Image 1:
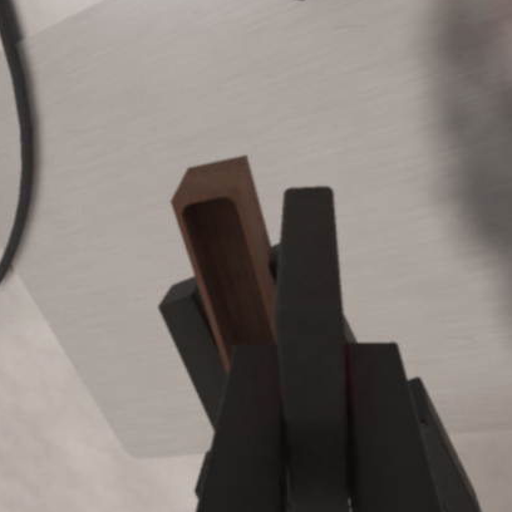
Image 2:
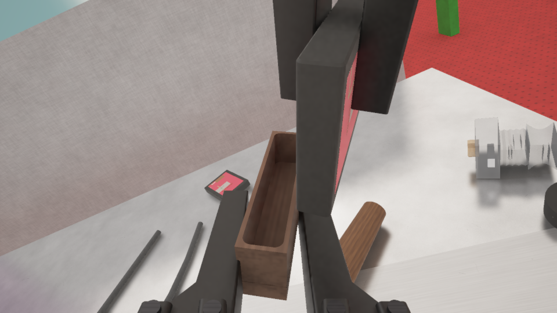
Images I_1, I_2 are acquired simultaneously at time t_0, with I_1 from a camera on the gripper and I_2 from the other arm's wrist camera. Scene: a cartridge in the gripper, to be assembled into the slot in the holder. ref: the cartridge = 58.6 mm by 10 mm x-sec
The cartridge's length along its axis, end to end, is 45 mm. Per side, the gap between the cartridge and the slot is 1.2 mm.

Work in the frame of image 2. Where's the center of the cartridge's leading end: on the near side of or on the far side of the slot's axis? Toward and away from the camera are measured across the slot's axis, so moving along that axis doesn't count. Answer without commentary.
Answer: far side
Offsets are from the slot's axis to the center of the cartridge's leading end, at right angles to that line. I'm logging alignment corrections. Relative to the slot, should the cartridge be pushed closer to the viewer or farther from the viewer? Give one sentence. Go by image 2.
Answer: It should be pushed closer to the viewer.
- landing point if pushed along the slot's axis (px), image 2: (330, 176)
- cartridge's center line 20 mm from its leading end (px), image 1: (316, 365)
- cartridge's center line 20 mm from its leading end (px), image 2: (337, 101)
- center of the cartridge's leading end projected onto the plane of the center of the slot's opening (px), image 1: (314, 288)
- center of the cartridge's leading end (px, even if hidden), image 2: (332, 152)
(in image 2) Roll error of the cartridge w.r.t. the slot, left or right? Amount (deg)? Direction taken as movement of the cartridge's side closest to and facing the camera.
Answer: 10 deg left
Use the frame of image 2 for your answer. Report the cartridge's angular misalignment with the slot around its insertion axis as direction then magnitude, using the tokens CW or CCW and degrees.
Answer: CW 10
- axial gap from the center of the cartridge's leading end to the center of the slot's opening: 10.6 mm
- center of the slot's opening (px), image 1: (241, 318)
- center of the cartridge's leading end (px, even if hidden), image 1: (315, 310)
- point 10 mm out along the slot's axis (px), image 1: (237, 340)
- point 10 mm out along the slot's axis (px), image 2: (277, 156)
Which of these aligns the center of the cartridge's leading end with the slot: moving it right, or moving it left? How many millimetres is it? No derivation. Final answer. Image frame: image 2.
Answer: 18.9 mm left
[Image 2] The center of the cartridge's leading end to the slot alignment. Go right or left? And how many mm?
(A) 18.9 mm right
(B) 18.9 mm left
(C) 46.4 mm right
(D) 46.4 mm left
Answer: B
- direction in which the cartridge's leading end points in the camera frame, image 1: [0.00, -0.48, 0.88]
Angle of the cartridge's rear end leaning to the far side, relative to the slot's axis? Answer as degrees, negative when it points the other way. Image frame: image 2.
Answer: -3
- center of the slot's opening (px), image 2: (278, 178)
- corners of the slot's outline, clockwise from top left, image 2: (275, 132), (303, 134), (282, 248), (240, 243)
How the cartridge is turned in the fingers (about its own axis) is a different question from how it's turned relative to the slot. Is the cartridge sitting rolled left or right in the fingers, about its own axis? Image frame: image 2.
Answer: right
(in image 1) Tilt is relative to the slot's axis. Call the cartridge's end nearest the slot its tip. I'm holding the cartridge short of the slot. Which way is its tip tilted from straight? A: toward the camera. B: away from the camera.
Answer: A
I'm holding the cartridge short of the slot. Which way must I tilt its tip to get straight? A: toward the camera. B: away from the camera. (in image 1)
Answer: B
